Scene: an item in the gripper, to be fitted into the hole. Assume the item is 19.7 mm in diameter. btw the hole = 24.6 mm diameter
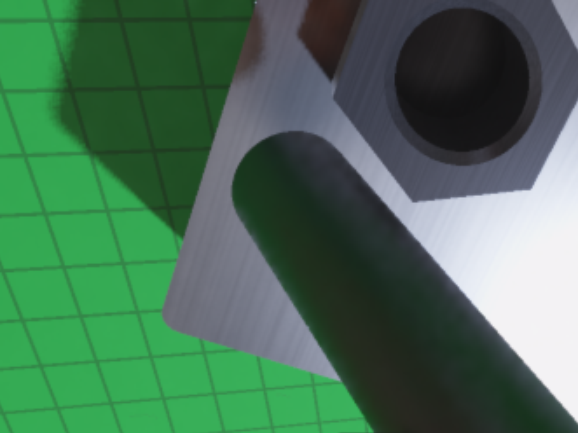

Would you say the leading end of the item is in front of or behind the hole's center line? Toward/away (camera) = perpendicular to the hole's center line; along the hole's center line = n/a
Behind
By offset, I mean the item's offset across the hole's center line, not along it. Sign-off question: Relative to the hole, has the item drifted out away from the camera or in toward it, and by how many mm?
Out away from the camera, 6.7 mm
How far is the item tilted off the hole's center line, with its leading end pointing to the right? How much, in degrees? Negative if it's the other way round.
-18
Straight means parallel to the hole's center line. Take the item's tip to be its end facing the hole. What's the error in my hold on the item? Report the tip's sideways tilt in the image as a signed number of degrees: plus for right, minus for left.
-18°
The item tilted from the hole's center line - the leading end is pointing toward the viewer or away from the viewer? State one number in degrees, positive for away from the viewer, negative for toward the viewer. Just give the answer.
-12
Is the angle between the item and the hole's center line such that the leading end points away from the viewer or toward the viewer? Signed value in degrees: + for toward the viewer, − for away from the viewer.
12
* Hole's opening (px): (464, 86)
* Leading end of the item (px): (293, 190)
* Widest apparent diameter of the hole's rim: 146 px
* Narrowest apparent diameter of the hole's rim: 136 px
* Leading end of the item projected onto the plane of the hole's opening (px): (295, 157)
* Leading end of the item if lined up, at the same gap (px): (480, 111)
